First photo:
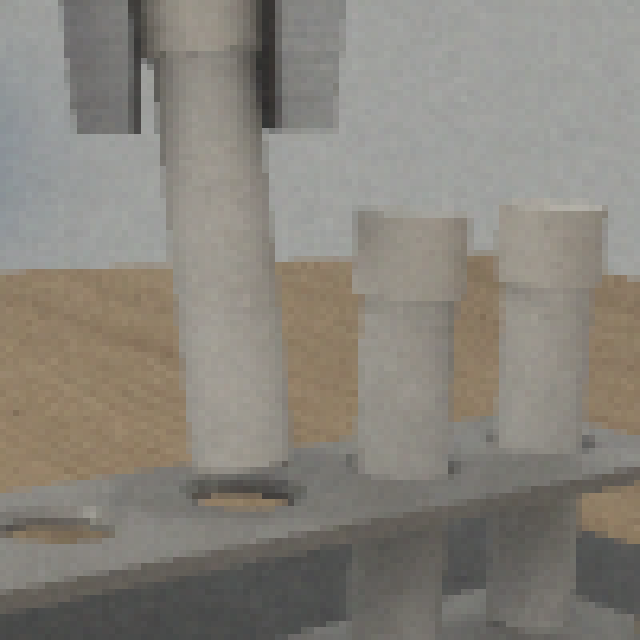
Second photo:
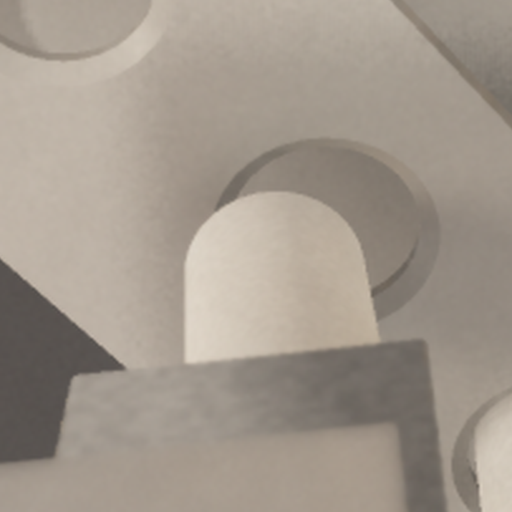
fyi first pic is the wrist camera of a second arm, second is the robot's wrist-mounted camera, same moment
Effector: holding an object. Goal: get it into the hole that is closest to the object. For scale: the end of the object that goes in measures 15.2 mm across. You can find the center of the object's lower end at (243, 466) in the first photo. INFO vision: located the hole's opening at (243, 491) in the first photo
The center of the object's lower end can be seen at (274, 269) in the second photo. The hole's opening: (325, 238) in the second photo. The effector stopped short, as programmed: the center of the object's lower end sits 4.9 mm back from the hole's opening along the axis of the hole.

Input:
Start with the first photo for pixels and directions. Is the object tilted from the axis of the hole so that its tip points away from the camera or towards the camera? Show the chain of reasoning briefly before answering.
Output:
If it were straight, the object would be seen about 76° from end-on
It's seen about 80° from end-on
Its rear end leans 80 - 76 = 4° away from the camera, so its tip points towards the camera
So: towards
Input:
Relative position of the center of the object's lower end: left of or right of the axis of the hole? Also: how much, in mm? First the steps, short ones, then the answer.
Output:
Tip at (243, 466), hole at (243, 491)
Gap along the axis ≈ 4.9 mm
Pushed straight in, it lands at (242, 498)
Its miss has a component of 0.7 px left
Scale that way ≈ 6.68 px/mm
Offset = 0.7 / 6.68 = 0.1 mm
So: left, 0.1 mm
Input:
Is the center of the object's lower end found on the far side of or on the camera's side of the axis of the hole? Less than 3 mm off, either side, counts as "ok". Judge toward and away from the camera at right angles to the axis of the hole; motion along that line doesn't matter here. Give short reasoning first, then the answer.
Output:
The first photo: tip at (243, 466), hole at (243, 491)
The second photo: tip at (274, 269), hole at (325, 238)
Let g be the gap along the axis, d the offset away from the first photo's camera, and s the offset to the right in the first photo
s ≈ -0.1 mm
In the first photo it looks 3.6 mm out along the axis: 0.97 g + 0.25 d = 3.6
In the second photo it looks -4.4 mm across the axis (right is positive): 1.0 d + 0.02 s = -4.4
Solving: g = 4.8 mm, d = -4.4 mm
So: camera's side
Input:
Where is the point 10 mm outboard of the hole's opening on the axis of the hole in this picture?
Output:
(245, 426)
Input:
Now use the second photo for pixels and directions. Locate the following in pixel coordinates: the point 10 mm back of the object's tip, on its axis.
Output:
(279, 322)
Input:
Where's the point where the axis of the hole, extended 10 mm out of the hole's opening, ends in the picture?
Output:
(326, 302)
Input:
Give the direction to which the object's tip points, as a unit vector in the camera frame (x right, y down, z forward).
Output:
[-0.05, -0.45, 0.89]
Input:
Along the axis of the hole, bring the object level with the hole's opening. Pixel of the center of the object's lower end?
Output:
(275, 238)
